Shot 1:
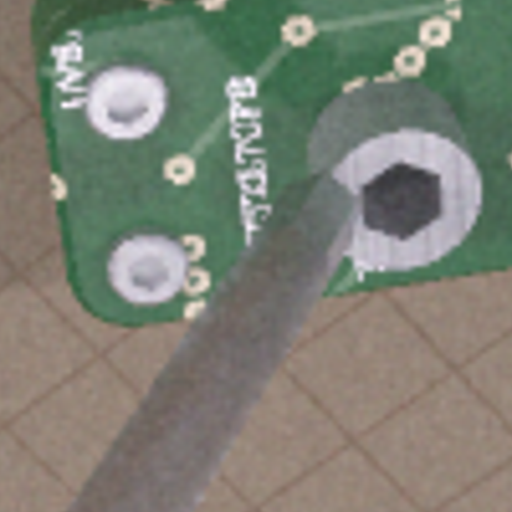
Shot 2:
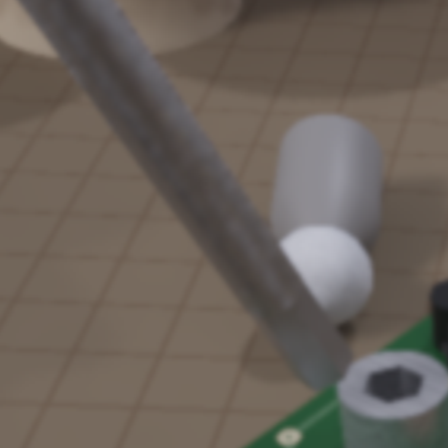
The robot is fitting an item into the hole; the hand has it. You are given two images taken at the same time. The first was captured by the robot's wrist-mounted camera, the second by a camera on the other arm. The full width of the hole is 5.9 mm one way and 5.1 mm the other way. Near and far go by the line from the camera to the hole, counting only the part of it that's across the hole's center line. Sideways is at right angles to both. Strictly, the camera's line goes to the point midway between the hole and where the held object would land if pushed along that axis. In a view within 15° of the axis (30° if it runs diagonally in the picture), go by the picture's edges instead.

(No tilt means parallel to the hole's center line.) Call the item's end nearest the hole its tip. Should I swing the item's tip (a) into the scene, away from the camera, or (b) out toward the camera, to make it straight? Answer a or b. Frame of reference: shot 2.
b
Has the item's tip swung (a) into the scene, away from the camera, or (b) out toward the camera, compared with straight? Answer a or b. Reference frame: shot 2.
a
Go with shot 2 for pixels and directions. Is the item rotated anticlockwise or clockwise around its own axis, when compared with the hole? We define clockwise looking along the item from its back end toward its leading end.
Clockwise
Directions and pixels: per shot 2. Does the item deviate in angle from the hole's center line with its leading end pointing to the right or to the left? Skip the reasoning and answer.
Right
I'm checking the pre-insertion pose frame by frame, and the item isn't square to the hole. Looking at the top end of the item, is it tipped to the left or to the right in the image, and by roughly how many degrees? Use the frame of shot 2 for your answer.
To the left, about 20°
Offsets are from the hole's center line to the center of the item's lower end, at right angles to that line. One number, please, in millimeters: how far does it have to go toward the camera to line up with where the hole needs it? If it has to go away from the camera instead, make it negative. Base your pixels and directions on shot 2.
-2.0 mm
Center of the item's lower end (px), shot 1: (321, 209)
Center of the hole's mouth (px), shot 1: (401, 201)
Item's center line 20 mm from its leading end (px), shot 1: (242, 334)
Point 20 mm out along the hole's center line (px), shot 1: (455, 363)
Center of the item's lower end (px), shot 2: (328, 370)
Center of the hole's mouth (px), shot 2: (393, 384)
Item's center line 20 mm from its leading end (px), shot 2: (212, 206)
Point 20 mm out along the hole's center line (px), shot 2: (374, 192)
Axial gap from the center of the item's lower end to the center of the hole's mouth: 3.8 mm
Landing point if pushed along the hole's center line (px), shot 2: (332, 404)
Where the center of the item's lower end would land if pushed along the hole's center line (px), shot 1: (313, 181)
